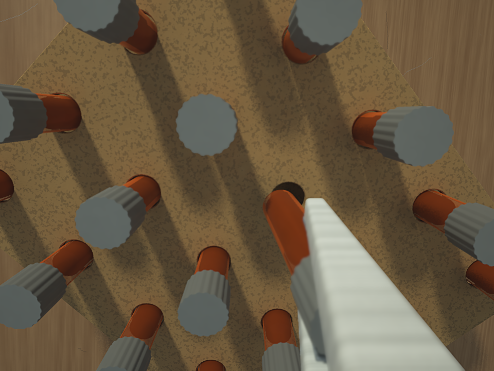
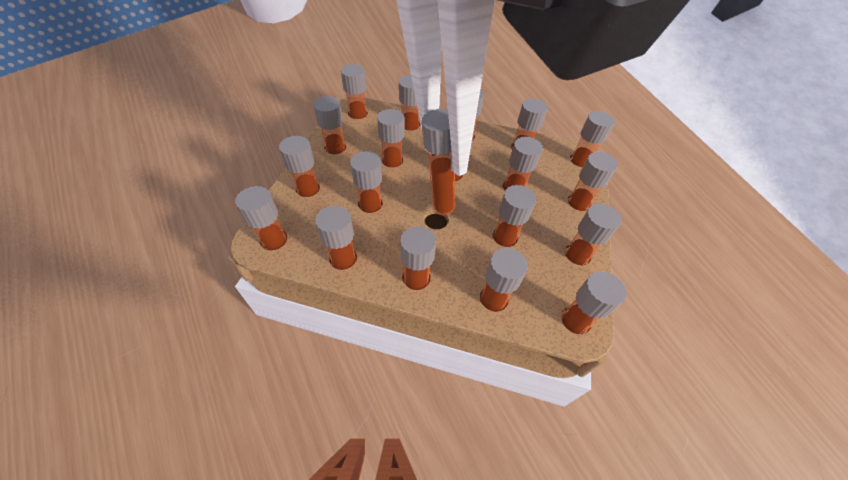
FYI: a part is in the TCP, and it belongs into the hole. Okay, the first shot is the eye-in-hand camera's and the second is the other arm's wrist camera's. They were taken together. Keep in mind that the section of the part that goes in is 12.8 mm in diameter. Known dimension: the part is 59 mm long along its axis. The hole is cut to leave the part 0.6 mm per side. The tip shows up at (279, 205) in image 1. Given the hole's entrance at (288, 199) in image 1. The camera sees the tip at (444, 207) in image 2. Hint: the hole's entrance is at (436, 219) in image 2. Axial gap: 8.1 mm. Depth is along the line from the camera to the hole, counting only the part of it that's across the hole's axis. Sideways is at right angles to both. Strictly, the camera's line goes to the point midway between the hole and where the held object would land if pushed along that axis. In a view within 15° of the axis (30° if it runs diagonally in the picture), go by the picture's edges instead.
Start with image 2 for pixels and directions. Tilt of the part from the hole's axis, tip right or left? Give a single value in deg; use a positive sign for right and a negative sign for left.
6.8

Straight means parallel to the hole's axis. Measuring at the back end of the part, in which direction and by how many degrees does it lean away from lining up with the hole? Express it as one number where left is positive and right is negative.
+6.8°

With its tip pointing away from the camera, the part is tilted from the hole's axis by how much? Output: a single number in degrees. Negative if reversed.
1.6

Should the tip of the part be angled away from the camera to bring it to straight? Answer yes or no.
no

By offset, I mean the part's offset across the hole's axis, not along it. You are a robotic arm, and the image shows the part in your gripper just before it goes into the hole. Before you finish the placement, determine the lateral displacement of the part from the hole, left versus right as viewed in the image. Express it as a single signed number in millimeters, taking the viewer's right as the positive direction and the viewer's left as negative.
+3.7 mm

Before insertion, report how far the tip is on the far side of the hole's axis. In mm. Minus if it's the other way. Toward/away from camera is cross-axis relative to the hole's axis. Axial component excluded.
2.7

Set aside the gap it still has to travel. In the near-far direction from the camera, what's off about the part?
It's too far from the camera.
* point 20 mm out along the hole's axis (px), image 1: (296, 217)
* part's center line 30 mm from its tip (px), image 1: (303, 244)
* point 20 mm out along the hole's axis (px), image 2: (438, 195)
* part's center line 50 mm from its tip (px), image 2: (440, 136)
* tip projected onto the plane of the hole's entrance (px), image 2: (442, 216)
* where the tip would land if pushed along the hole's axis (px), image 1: (276, 198)
